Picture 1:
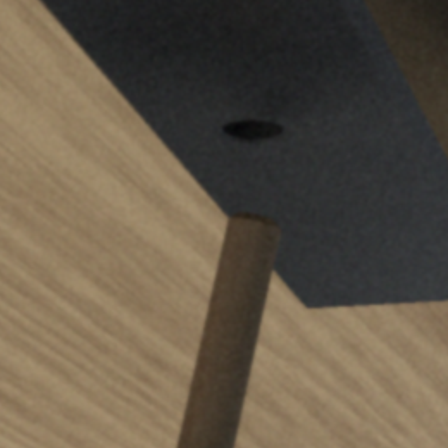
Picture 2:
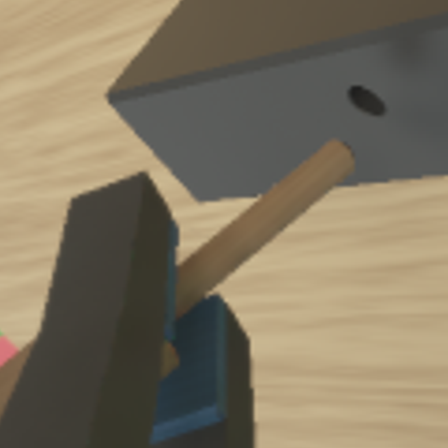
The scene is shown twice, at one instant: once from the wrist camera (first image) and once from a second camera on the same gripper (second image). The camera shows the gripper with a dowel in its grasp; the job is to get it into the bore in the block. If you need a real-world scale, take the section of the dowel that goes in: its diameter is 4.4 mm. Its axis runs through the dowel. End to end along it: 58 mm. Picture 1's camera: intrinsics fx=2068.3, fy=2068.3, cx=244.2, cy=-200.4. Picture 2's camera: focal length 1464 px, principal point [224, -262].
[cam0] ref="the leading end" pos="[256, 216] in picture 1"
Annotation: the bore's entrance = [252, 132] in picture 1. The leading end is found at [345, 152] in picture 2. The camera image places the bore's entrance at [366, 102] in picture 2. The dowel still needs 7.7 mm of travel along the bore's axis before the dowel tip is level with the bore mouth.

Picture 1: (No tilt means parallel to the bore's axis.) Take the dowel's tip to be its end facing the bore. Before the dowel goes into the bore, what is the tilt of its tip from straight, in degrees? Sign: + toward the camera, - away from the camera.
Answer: +9.4°
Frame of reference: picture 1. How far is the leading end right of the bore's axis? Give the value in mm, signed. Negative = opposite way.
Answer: +0.4
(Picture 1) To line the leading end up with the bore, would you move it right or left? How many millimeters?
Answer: Left, 0.4 mm
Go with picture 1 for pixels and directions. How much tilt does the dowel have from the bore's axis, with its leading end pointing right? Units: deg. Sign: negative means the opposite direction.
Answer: +11.8
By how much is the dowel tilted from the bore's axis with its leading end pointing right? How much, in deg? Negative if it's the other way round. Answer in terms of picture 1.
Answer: +11.8
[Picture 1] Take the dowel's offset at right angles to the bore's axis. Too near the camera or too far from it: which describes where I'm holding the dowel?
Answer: Too near the camera.
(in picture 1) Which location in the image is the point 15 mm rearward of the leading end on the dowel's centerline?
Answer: [214, 405]
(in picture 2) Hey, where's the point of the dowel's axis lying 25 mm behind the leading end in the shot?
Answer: [189, 282]
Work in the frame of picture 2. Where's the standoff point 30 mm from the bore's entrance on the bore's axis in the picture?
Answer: [236, 301]
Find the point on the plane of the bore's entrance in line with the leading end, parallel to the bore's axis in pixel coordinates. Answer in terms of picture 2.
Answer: [376, 105]
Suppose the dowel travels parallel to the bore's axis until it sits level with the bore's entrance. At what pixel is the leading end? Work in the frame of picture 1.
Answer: [257, 126]
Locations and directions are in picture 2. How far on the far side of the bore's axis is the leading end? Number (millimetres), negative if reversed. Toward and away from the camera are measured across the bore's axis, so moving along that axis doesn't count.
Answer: -0.7
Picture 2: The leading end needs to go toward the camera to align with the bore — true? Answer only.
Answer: No
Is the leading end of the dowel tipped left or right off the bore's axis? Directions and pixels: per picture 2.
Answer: Right
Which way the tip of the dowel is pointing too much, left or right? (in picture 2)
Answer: It points too much to the right.
